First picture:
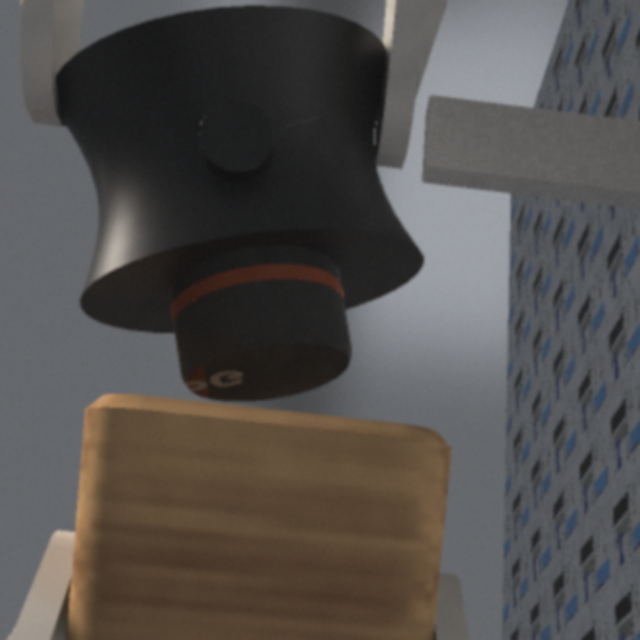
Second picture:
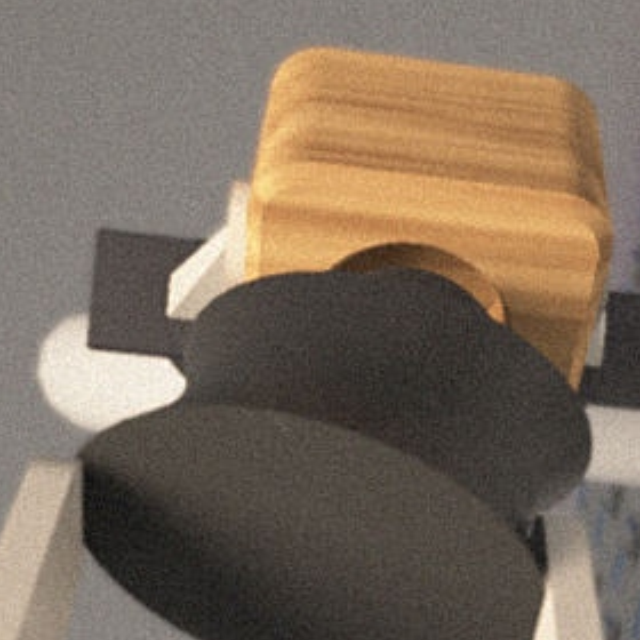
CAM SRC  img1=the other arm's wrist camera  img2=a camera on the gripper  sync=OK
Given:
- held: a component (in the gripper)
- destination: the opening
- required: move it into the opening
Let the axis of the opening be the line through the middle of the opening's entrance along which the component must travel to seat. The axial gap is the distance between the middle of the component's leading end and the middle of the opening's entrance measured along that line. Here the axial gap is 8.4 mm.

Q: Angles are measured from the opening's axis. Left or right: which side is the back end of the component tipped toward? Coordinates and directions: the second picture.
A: Left

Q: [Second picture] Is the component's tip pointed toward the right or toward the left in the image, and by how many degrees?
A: Toward the right, 13.0°
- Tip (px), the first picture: [268, 374]
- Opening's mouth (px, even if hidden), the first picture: [259, 430]

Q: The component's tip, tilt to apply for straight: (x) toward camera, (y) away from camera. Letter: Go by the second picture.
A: x
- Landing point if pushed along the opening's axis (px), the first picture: [263, 433]
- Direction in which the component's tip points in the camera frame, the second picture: [0.22, -0.57, 0.79]
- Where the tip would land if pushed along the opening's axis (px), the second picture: [414, 314]
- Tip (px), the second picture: [412, 355]
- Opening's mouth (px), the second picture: [407, 330]
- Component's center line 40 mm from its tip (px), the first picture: [226, 110]
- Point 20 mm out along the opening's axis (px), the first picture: [272, 286]

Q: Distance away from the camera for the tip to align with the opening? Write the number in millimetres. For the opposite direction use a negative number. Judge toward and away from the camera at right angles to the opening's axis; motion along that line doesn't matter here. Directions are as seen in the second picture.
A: +3

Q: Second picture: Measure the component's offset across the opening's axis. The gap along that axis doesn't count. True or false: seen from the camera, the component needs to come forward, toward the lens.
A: False
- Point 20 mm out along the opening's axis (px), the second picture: [402, 432]
